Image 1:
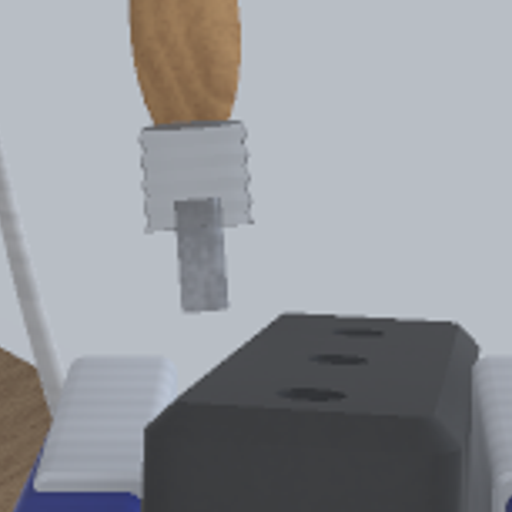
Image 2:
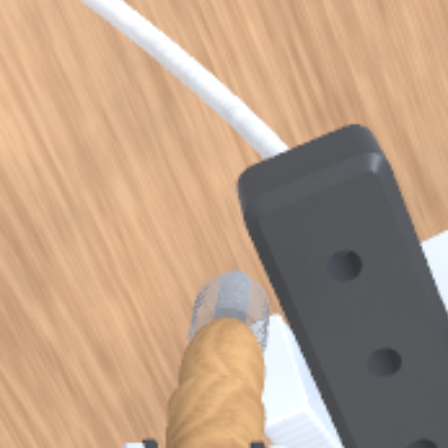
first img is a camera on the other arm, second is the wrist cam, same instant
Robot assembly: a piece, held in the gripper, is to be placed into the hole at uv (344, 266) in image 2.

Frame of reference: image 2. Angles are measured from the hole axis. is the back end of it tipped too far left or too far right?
left
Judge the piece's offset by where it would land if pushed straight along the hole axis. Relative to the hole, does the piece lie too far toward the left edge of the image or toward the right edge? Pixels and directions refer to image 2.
It lies too far toward the left edge.
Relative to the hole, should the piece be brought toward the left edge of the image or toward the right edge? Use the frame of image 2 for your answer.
It should be brought toward the right edge.
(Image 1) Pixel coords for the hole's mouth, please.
(358, 332)
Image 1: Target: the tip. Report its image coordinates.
(205, 310)
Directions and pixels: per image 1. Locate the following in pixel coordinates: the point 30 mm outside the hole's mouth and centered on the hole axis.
(369, 41)
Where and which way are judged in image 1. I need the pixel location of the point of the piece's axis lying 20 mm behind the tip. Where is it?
(192, 124)
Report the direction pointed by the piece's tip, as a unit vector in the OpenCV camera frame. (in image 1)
[0.08, 0.99, -0.13]
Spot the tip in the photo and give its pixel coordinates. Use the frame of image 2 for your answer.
(235, 283)
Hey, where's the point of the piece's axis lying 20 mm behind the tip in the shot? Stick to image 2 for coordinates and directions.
(227, 340)
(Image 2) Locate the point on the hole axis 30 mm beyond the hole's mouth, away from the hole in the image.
(378, 355)
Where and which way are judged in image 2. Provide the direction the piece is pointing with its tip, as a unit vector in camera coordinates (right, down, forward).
[0.22, -0.46, 0.86]
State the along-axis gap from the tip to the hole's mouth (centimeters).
0.08
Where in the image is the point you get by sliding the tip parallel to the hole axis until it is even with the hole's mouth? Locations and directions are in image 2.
(235, 281)
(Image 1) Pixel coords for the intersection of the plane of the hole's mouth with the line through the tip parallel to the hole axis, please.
(205, 318)
